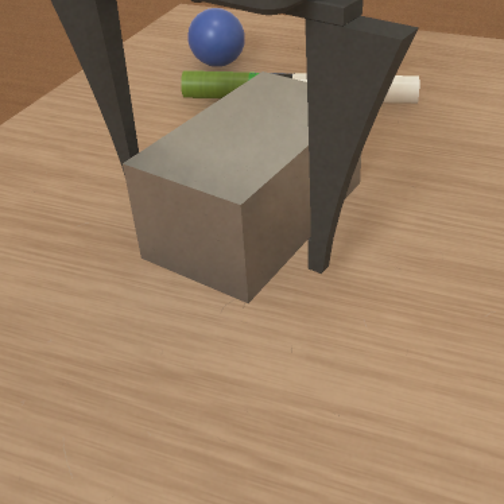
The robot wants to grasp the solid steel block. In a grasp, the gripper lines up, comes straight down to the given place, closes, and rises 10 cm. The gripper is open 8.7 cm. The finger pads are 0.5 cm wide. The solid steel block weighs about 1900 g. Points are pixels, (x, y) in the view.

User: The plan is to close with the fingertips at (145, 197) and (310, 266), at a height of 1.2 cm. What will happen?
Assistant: It swings in the fingers, since they grip too far from its center of mass.
